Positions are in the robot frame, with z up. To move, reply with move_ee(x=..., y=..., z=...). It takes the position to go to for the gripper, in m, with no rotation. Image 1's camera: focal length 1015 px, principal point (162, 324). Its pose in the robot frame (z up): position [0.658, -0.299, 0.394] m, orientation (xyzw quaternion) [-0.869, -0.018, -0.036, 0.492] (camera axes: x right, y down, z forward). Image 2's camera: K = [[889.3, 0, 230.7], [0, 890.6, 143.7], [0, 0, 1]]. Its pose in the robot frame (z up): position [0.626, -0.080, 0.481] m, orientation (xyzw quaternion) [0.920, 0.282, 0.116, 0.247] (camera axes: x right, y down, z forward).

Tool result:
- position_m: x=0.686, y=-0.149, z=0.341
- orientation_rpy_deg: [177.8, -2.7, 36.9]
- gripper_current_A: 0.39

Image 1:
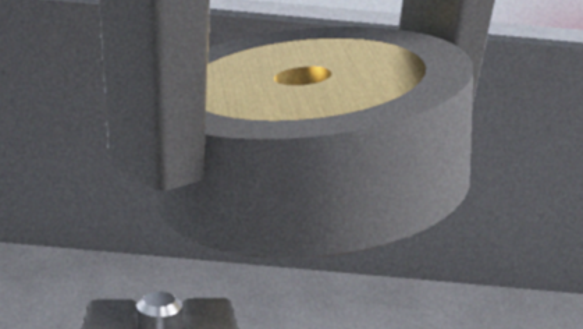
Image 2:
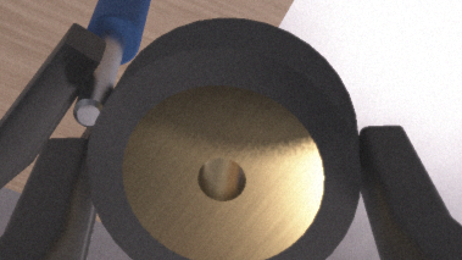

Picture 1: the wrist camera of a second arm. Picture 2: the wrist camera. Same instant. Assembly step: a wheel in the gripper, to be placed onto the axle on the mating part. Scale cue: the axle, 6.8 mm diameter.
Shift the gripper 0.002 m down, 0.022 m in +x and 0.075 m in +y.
move_ee(x=0.708, y=-0.074, z=0.339)
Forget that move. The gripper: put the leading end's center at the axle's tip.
move_ee(x=0.663, y=-0.166, z=0.328)
